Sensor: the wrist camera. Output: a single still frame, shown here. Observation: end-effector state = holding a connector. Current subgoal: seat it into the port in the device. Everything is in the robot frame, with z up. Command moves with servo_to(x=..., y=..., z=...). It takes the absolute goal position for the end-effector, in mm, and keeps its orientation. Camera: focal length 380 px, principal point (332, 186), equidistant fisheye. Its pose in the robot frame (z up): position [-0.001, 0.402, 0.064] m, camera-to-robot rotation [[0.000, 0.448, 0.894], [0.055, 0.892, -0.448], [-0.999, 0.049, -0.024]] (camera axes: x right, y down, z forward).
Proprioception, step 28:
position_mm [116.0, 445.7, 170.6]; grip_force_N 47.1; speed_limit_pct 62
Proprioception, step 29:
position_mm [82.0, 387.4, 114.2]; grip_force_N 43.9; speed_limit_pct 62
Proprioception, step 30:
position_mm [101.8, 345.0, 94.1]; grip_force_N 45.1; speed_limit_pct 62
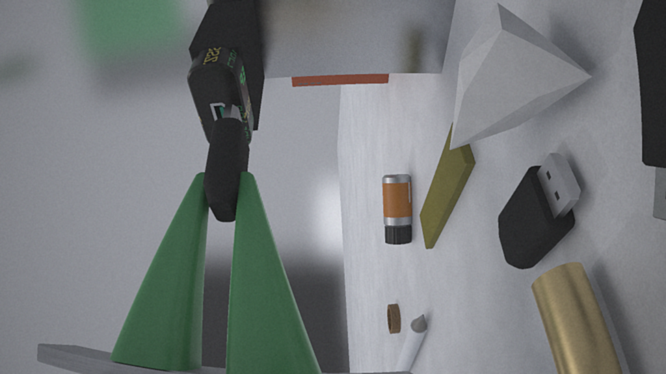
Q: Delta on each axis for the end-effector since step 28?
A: [-14.2, -100.7, -76.5]

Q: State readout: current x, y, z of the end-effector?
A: [101.8, 345.0, 94.1]

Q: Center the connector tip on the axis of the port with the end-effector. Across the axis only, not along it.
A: servo_to(x=105.1, y=345.7, z=99.4)
